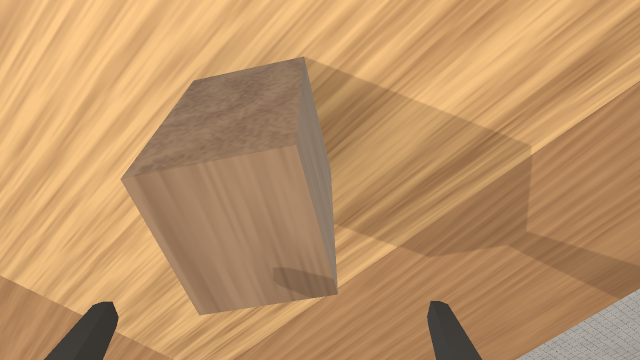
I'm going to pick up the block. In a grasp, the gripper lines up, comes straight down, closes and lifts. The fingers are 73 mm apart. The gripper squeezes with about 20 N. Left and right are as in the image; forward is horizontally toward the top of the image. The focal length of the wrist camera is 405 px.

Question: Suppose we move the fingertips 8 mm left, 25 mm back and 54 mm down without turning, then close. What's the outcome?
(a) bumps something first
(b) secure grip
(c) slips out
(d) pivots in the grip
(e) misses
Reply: b
